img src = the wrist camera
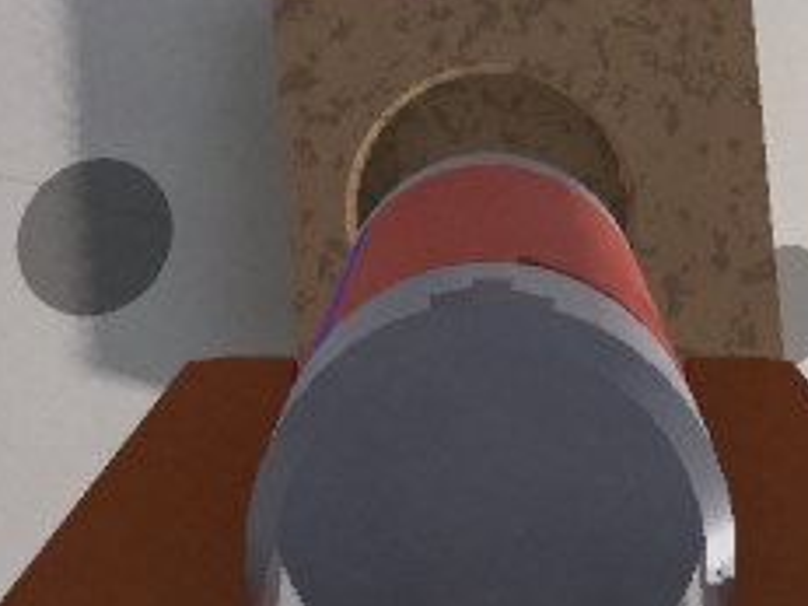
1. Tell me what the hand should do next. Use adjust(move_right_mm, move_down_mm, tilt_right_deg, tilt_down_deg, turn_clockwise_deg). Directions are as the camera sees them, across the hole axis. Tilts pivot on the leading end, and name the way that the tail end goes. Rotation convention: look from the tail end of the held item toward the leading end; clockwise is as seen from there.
adjust(0.0, 0.0, 0, 0, 0)

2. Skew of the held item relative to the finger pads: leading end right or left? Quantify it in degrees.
0°

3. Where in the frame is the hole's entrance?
[491, 211]

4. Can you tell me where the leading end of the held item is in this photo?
[490, 298]

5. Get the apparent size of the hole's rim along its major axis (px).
277 px

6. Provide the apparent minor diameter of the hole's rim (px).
271 px

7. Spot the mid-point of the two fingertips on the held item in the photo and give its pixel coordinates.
[490, 369]

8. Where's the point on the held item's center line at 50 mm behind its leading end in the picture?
[490, 509]

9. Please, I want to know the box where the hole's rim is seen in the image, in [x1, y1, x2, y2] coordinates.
[355, 73, 627, 350]

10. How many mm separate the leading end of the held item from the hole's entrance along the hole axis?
Unclear when looking along the axis: about 33 to 53 mm. A look from the side would help.

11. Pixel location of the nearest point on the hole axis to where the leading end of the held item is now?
[490, 298]

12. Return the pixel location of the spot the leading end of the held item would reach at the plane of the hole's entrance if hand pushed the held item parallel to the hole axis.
[491, 211]
